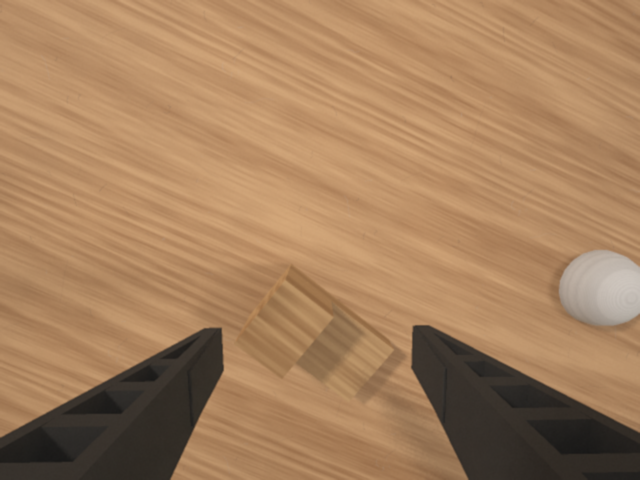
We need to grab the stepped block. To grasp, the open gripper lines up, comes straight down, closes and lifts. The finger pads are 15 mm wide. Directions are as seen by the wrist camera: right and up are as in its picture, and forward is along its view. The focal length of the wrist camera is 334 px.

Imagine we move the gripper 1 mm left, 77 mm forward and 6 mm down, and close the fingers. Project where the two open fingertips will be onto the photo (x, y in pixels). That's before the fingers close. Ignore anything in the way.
[261, 314] and [372, 313]

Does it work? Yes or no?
No
